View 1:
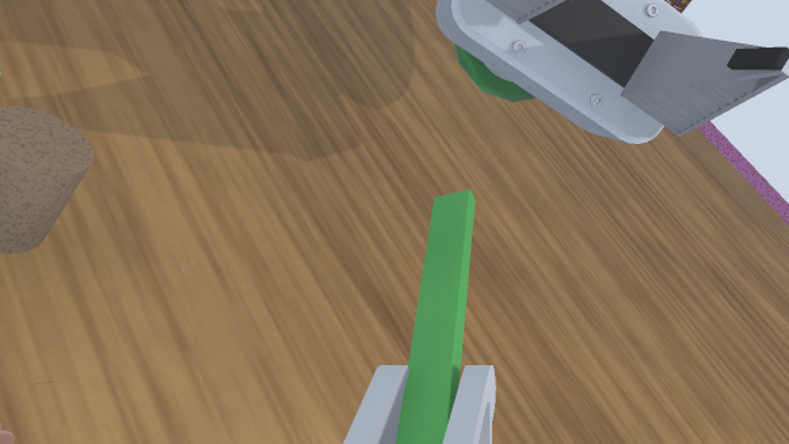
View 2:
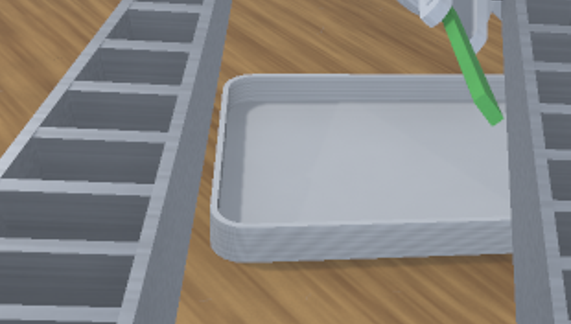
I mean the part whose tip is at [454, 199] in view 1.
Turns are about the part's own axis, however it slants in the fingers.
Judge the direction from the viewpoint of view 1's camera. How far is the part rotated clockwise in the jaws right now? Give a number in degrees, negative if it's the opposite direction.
-12.3

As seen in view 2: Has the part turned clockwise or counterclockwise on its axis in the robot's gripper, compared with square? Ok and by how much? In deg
12.3° clockwise

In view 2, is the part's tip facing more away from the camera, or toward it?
Toward

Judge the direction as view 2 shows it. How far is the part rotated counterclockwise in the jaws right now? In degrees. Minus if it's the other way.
-12.3
